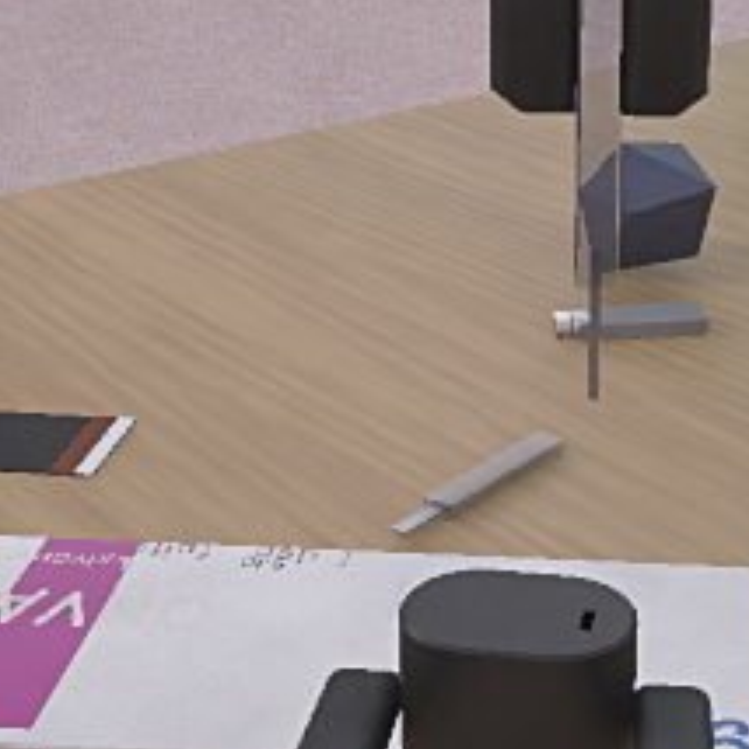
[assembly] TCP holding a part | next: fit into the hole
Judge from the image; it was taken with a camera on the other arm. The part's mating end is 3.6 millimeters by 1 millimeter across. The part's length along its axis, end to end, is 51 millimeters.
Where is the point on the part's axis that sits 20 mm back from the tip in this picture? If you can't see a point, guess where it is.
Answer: (597, 191)

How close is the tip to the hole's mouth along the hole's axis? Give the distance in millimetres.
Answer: 23.5 mm

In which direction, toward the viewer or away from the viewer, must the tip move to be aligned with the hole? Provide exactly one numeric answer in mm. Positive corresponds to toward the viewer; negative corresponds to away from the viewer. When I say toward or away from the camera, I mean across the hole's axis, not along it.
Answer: 2.4

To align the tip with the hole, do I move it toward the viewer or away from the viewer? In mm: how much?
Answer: toward, 2.4 mm

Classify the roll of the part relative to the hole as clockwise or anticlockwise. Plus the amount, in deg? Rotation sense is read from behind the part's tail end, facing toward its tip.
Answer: Hard to tell from this view: probably between 26° clockwise and 18° anticlockwise. A closer look or another angle would help.

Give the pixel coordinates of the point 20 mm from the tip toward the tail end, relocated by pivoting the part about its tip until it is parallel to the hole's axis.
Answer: (597, 191)

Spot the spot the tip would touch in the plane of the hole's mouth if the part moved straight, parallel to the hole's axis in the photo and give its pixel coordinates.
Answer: (589, 608)

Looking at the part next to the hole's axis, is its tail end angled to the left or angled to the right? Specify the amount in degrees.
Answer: 0°

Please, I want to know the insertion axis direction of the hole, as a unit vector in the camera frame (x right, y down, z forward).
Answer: [-0.01, 0.93, 0.36]

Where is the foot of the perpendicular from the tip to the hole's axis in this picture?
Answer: (591, 402)

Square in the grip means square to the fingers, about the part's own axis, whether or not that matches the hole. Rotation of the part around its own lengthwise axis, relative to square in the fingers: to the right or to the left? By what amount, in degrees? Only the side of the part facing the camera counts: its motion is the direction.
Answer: Can't tell exactly from this view: somewhere between 7° left and 37° right. I'd look again from closer, or from another side.

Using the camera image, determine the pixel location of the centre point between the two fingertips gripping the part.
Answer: (599, 109)

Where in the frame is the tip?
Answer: (593, 393)
